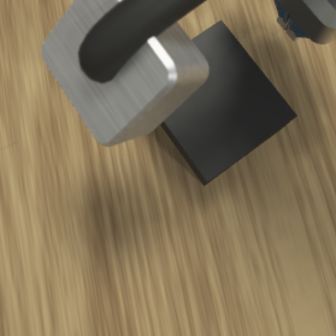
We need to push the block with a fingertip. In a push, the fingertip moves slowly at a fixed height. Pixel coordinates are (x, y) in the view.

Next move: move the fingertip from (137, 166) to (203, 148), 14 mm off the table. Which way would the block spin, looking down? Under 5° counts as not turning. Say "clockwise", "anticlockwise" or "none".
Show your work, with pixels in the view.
In the view, it goes mostly right.
The center of mass is at (212, 105).
The push's line passes below the center of mass.
Pushing right, below the center of mass, turns it counterclockwise.
Answer: anticlockwise
